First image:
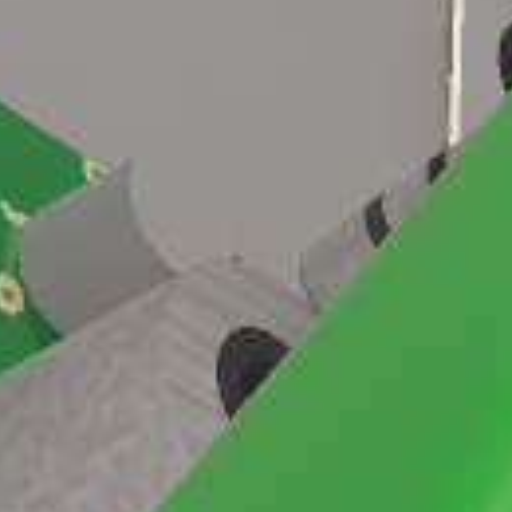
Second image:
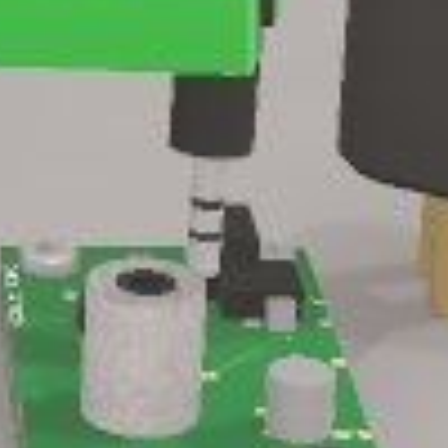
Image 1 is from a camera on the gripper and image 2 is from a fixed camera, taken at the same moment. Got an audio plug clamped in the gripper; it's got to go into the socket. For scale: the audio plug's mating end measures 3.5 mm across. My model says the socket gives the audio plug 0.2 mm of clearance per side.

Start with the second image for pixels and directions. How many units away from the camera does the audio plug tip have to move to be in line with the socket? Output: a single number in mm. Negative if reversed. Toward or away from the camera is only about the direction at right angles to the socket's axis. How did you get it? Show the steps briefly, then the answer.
The second image: tip at (201, 275), socket at (146, 282)
The first image: tip at (321, 286), socket at (272, 402)
Let g be the gap along the axis, d the offset away from the second image's camera, and s the offset to the right in the second image
s ≈ 5.7 mm
In the second image it looks 1.2 mm out along the axis: 0.91 g + 0.42 d = 1.2
In the first image it looks -3.3 mm across the axis (down is positive): -0.76 d - 0.65 s = -3.3
Solving: g = 1.6 mm, d = -0.5 mm
Answer: 0.5
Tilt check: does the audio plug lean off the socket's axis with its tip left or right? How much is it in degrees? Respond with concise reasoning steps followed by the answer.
Tip at (201, 275)
20 mm back along its center line: (215, 91)
If it were straight, that would be at (212, 97)
The difference has a component of 2.6 px right
At about 9.8 px/mm, that's 2.6 / 9.8 = 0.3 mm
Its rear end leans asin(0.3 / 20) = 1° that way, so its tip points left
Answer: left, 1°
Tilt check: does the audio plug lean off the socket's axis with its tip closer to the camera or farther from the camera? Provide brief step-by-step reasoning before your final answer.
If it were straight, the audio plug would be seen about 66° from end-on
It's seen about 72° from end-on
Its rear end leans 72 - 66 = 6° farther from the camera, so its tip points closer to the camera
Answer: closer
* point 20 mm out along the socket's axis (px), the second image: (155, 106)
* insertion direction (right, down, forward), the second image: [-0.01, 0.94, 0.35]
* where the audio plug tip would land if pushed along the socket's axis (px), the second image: (200, 288)
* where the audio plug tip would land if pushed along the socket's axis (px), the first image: (292, 302)
